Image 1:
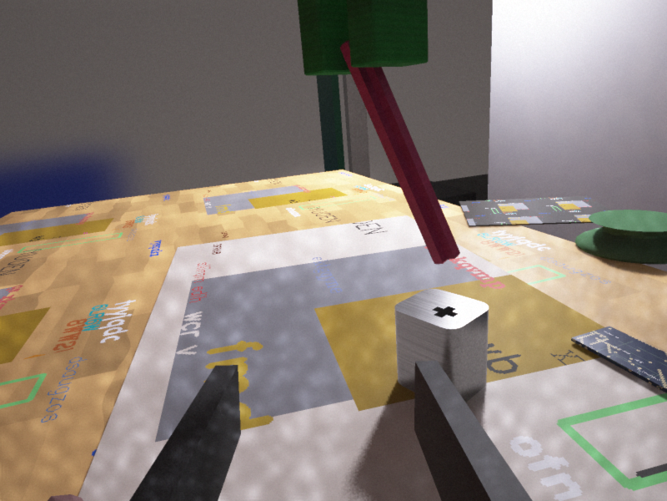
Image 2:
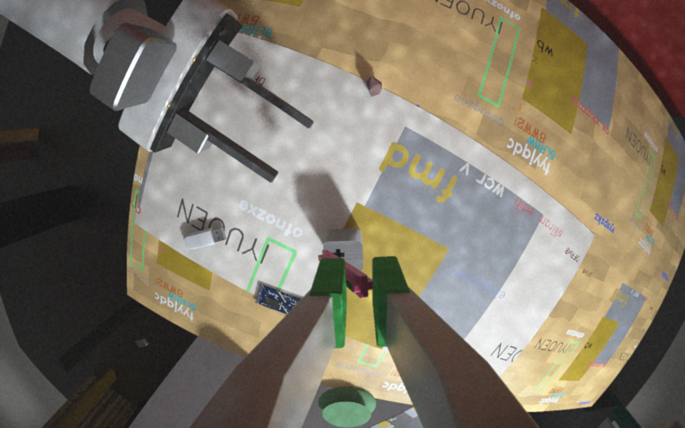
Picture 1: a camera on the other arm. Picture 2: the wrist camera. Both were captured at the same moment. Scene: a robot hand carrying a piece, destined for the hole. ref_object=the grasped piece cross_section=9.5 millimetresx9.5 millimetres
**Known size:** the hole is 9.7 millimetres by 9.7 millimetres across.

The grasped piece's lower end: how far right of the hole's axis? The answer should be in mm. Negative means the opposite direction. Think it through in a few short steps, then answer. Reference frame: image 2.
Tip at (324, 256), hole at (338, 254)
Gap along the axis ≈ 25.6 mm
Pushed straight in, it lands at (328, 244)
Its miss has a component of 11.8 px left
Scale that way ≈ 1.32 px/mm
Offset = 11.8 / 1.32 = 8.9 mm
=> -8.9
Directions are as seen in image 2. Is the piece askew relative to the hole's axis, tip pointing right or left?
Left
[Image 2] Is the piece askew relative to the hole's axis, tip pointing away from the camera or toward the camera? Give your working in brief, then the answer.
Tip at (324, 256)
50 mm back along its center line: (346, 273)
If it were straight, that would be at (314, 293)
The difference has a component of 23.1 px toward the camera
At about 1.77 px/mm, that's 23.1 / 1.77 = 13.1 mm
Its tail end leans asin(13.1 / 50) = 15° that way, so its tip points away from the camera
=> Away
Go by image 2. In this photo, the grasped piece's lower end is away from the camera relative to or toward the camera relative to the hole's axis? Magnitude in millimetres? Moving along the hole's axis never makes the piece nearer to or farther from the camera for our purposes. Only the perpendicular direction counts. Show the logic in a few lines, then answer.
Image 2: tip at (324, 256), hole at (338, 254)
Image 1: tip at (446, 258), hole at (445, 311)
Let g be the gap along the axis, d the offset away from image 2's camera, and s the offset to the right in image 2
s ≈ -9.0 mm
In image 2 it looks 2.7 mm out along the axis: 0.37 g + 0.93 d + 0.05 s = 2.7
In image 1 it looks 18.0 mm out along the axis: 0.9 g + 0.29 d + 0.34 s = 18.0
Solving: g = 25.6 mm, d = -6.8 mm
=> 6.8 mm toward
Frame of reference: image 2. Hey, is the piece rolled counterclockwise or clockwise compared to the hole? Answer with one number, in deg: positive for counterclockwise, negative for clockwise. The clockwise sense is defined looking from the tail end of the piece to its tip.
0
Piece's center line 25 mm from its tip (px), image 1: (418, 191)
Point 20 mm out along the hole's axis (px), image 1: (445, 262)
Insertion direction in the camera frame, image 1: [0.08, 0.95, 0.31]
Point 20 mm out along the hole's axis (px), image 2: (336, 265)
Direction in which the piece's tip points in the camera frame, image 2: [-0.27, -0.01, 0.96]
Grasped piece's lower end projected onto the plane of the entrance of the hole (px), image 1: (447, 325)
